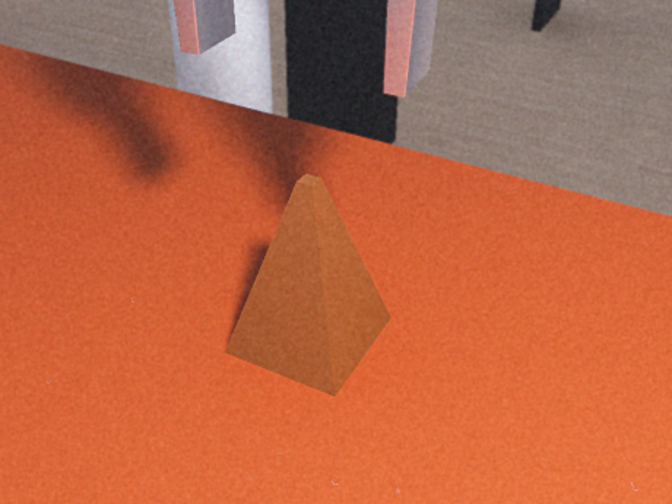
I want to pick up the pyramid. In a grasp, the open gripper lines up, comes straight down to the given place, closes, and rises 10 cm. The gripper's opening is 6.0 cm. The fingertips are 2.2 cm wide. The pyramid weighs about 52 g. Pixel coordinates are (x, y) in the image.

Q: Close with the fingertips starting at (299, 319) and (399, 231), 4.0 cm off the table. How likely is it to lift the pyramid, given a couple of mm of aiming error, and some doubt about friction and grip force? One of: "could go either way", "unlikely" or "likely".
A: could go either way
